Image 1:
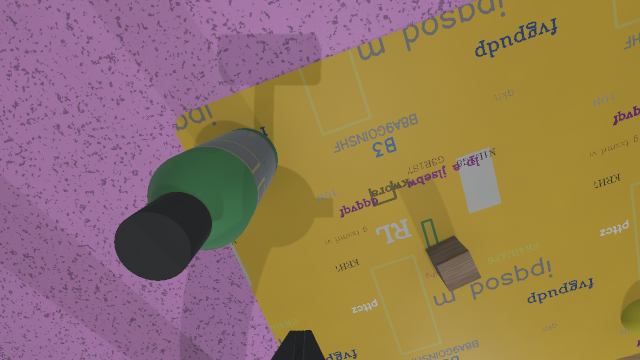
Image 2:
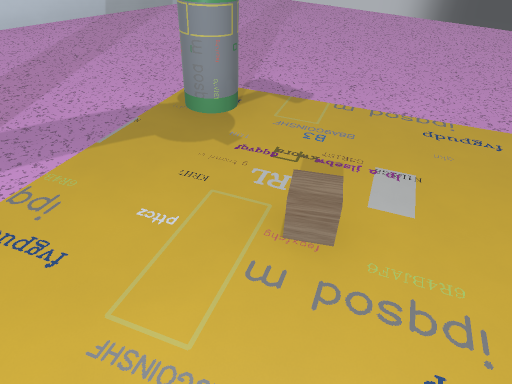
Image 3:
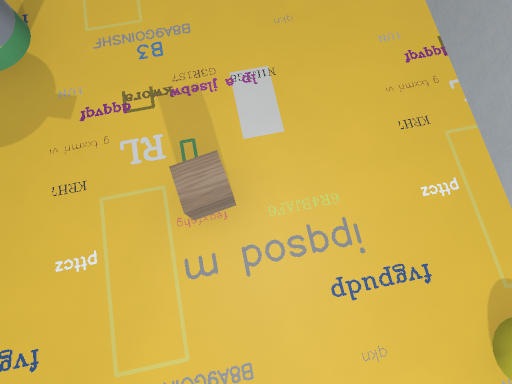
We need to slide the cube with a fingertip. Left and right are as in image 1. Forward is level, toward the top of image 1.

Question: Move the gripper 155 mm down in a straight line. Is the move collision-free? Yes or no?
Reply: No
